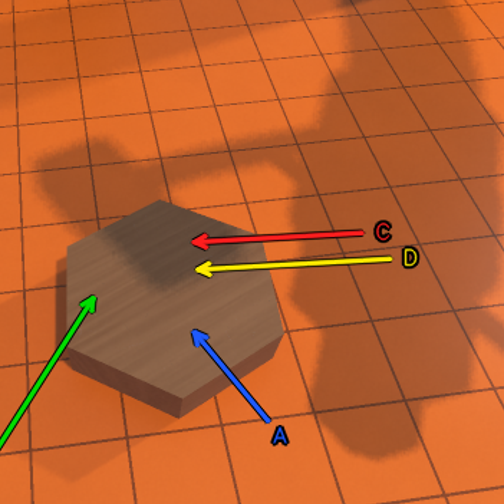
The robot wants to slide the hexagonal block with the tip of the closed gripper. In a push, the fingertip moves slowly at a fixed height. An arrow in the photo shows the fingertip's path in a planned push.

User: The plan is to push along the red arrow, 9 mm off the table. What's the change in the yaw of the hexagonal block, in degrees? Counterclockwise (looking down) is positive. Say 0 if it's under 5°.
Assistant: 22
